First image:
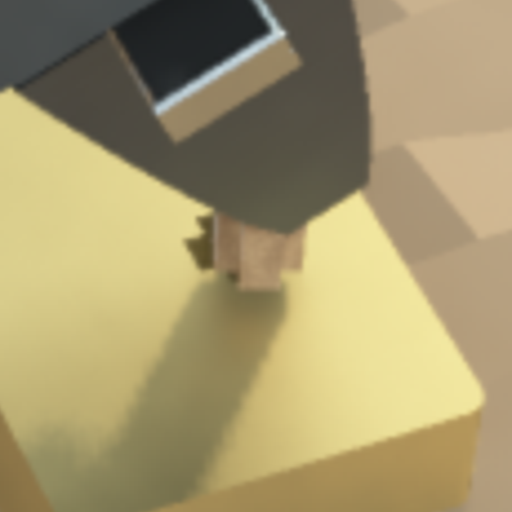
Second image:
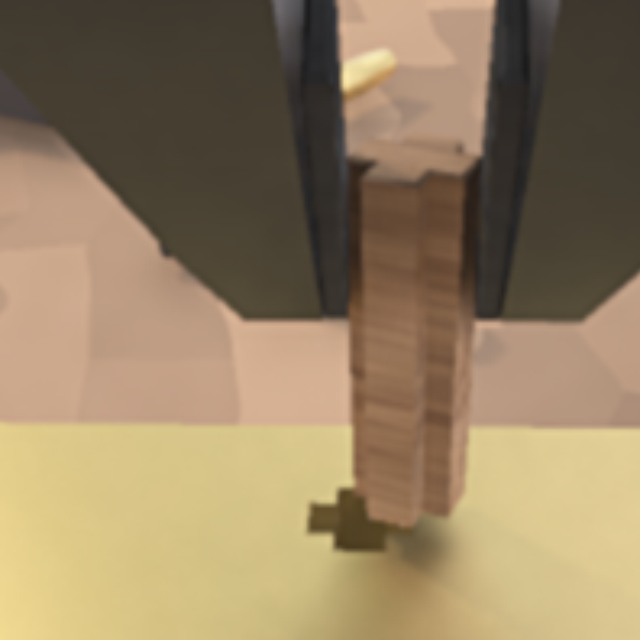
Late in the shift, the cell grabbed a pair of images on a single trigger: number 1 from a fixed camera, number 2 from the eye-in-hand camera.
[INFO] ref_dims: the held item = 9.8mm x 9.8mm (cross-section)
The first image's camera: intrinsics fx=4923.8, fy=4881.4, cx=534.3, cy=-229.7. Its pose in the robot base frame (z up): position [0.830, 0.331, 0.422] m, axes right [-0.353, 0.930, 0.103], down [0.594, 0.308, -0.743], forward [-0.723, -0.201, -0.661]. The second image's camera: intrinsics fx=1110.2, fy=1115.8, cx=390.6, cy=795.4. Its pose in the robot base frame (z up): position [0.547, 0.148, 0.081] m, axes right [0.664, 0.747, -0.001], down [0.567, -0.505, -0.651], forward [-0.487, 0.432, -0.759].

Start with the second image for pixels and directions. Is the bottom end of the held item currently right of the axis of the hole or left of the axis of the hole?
Right
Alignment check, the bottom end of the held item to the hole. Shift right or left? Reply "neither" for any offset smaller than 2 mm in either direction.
Left
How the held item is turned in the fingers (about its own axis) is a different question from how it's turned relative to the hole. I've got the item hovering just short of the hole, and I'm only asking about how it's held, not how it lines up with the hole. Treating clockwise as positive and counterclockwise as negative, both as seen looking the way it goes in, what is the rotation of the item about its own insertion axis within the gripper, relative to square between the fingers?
22°
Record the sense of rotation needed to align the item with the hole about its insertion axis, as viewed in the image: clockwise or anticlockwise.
anticlockwise
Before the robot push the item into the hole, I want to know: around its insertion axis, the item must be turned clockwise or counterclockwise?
Counterclockwise
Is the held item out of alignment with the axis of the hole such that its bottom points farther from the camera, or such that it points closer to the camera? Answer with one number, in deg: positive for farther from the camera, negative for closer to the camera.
0
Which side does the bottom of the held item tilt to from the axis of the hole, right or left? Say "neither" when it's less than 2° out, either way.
neither
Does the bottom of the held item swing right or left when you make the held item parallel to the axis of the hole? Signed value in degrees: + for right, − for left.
0
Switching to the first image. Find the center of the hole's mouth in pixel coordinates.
(233,243)
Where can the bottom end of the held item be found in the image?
(257,258)
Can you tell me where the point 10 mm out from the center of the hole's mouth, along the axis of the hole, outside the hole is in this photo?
(239,182)
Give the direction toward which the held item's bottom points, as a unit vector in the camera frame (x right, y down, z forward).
[-0.10, 0.74, 0.66]
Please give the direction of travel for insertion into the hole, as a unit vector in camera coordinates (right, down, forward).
[-0.10, 0.74, 0.66]
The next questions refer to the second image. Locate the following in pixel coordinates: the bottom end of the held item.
(409,496)
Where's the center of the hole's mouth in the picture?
(360,518)
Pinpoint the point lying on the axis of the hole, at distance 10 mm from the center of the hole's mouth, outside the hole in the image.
(358,425)
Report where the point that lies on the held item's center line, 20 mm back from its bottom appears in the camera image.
(412,288)
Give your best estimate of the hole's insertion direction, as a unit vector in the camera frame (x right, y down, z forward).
[0.00, 0.65, 0.76]
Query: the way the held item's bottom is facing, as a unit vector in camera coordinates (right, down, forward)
[0.00, 0.65, 0.76]
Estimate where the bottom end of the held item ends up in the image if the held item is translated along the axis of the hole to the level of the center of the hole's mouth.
(409,515)
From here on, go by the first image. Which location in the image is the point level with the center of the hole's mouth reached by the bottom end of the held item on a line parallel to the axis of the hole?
(255,271)
